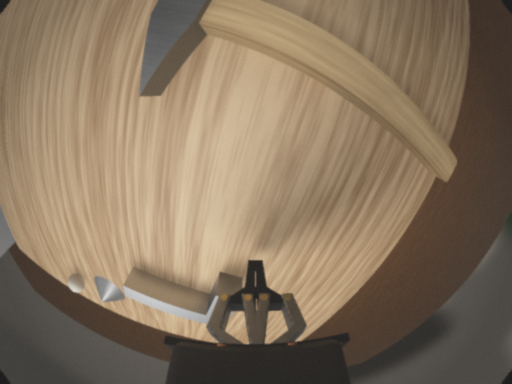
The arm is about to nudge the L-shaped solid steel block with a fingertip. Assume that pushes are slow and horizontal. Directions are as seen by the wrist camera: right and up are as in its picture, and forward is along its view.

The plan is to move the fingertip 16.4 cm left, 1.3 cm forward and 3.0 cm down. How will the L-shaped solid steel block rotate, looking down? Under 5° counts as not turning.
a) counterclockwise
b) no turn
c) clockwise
b

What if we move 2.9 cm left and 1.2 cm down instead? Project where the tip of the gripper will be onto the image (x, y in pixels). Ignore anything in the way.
(220, 276)
